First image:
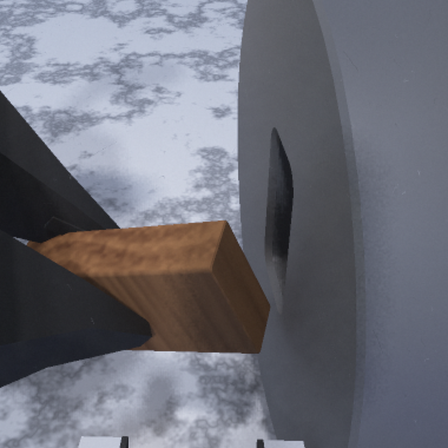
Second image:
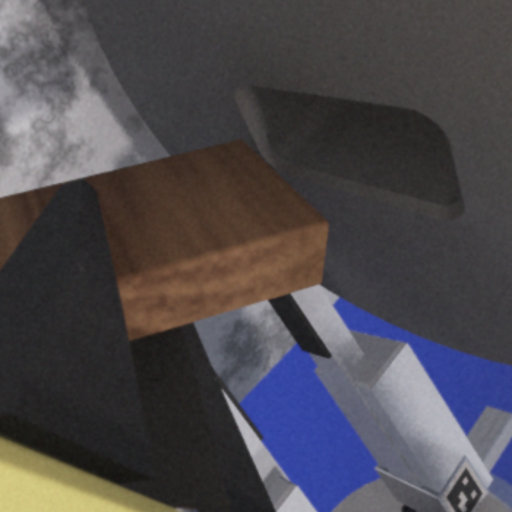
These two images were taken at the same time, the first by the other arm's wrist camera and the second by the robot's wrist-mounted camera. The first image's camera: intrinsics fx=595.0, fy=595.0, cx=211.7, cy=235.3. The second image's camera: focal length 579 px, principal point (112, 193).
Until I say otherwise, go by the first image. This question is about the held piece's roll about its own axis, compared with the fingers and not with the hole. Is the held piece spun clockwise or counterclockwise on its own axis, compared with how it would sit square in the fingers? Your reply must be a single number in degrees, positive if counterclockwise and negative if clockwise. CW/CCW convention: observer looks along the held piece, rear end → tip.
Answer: 9

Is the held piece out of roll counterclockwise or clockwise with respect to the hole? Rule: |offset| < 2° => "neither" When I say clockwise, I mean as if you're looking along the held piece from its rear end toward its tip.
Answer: clockwise

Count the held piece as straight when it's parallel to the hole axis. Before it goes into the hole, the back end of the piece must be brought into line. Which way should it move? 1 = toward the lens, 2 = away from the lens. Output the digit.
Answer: 1

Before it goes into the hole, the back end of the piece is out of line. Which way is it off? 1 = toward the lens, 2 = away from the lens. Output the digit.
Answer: 2

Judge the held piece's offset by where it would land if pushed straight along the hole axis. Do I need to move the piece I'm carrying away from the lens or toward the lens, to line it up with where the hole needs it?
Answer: I need to move it away from the lens.

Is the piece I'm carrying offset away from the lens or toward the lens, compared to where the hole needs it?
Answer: It's offset toward the lens.
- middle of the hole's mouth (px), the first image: (276, 224)
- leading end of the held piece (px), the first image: (244, 289)
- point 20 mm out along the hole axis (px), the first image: (203, 230)
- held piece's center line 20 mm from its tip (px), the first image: (178, 291)
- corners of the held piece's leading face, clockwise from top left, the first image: (226, 220), (270, 306), (260, 353), (211, 269)
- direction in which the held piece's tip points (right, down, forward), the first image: [0.90, -0.06, -0.43]
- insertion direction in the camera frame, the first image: [0.99, -0.08, 0.08]
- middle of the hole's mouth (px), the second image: (335, 147)
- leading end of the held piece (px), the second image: (278, 205)
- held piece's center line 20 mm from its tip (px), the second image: (197, 227)
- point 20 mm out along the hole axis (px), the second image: (274, 214)
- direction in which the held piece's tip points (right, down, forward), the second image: [0.96, -0.24, 0.17]
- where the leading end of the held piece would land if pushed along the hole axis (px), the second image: (306, 175)
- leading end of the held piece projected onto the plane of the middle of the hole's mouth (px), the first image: (282, 286)

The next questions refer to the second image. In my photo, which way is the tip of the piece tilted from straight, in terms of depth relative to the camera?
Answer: Away from the camera
